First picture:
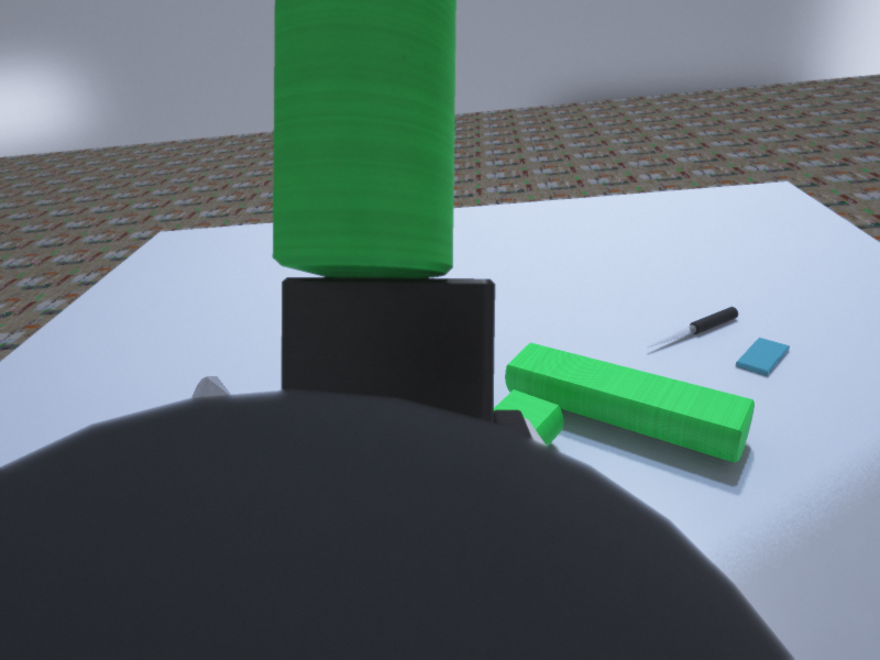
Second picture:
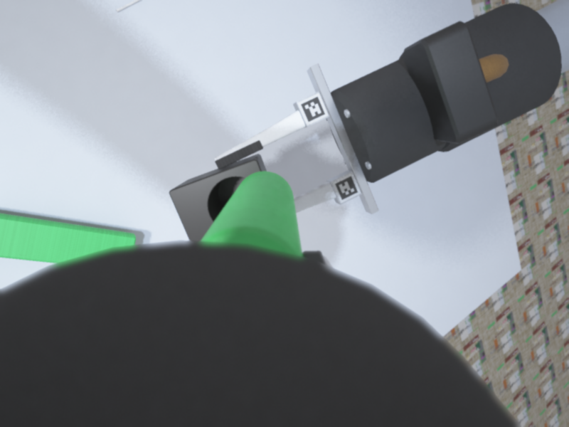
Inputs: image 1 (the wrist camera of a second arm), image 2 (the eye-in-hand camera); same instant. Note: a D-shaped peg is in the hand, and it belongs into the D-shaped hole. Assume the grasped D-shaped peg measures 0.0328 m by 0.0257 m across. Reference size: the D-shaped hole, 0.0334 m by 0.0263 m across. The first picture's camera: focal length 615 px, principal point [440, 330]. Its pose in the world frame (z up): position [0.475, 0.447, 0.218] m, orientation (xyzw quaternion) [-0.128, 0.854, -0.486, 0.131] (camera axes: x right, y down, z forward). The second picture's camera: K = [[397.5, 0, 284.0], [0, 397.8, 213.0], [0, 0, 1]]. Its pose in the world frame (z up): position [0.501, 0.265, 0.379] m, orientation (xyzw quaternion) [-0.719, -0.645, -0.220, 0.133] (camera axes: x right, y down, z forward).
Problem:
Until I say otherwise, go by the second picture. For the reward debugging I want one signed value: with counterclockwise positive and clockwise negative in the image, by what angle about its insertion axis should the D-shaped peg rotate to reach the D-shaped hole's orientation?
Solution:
1.8°
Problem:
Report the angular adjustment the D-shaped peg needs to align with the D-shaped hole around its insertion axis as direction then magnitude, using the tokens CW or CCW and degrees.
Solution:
CCW 1.8
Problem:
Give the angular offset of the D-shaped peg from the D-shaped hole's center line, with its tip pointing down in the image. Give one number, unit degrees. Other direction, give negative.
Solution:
-0.4
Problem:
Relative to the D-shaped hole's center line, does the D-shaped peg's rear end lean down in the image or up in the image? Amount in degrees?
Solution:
down, 0.4°
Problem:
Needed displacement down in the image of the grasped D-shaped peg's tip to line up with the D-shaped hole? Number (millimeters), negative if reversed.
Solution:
3.4
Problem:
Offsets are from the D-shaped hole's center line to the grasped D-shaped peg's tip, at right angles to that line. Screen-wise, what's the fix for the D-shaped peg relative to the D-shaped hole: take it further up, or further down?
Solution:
Take it further down on the screen.
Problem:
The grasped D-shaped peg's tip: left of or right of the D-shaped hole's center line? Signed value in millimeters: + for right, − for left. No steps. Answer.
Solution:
16.2
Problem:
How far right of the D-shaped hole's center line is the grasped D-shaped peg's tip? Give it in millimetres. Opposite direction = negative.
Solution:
16.2
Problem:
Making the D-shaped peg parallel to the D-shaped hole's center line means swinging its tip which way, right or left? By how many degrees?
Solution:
left, 0.9°
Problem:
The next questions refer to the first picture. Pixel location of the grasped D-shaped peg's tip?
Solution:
[356, 273]
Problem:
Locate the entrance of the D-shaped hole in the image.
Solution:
[386, 283]
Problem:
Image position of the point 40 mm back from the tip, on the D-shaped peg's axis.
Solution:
[358, 34]
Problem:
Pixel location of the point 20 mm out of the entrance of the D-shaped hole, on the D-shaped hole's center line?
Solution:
[387, 180]
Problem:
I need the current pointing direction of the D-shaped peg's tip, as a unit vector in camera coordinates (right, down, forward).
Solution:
[-0.01, 1.00, 0.01]
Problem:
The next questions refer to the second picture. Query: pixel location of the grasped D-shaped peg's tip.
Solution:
[264, 199]
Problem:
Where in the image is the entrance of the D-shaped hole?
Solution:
[236, 205]
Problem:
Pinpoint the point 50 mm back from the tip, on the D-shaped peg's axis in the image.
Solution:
[260, 220]
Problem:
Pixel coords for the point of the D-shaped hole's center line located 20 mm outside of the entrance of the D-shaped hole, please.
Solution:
[232, 212]
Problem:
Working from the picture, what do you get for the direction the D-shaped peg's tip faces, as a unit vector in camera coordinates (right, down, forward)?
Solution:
[-0.01, -0.22, 0.98]
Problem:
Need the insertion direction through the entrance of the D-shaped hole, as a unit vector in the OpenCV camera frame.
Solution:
[-0.02, -0.21, 0.98]
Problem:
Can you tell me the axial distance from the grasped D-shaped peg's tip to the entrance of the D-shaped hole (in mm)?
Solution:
0.9 mm
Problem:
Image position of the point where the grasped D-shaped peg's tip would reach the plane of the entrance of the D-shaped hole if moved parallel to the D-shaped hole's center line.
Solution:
[264, 199]
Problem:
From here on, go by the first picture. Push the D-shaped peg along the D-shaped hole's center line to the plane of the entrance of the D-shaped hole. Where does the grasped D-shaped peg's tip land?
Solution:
[356, 278]
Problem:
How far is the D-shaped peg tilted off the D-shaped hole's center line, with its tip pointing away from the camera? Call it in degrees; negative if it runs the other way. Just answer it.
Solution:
-0.9
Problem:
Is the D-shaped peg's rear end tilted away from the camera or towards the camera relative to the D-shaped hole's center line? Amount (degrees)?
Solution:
away, 0.9°
